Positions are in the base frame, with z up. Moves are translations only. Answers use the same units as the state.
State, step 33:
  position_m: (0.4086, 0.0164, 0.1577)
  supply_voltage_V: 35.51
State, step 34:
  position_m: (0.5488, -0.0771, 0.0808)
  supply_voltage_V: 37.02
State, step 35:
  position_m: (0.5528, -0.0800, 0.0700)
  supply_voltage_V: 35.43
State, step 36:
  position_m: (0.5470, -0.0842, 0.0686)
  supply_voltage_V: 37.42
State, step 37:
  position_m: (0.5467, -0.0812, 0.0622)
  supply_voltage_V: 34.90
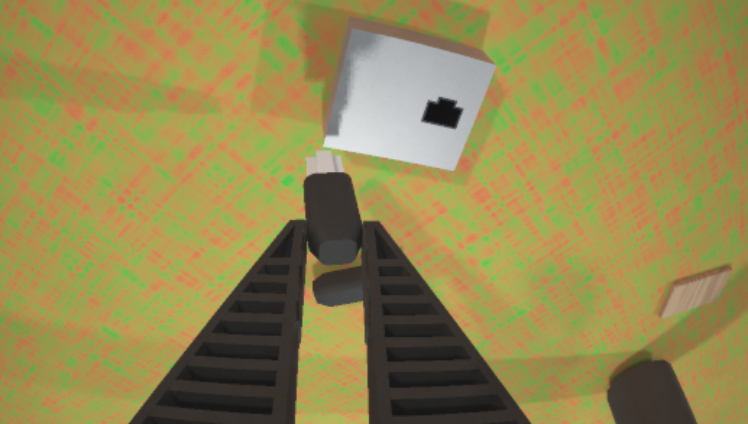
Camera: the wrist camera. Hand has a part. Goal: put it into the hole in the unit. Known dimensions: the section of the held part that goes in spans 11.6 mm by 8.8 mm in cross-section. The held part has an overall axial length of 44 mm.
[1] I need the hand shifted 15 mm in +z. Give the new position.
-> (0.5467, -0.0812, 0.0772)

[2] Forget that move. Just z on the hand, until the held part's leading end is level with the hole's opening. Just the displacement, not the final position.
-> (0.0000, 0.0000, -0.0101)

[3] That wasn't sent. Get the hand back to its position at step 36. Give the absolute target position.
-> (0.5470, -0.0842, 0.0686)

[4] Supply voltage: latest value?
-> 34.90 V
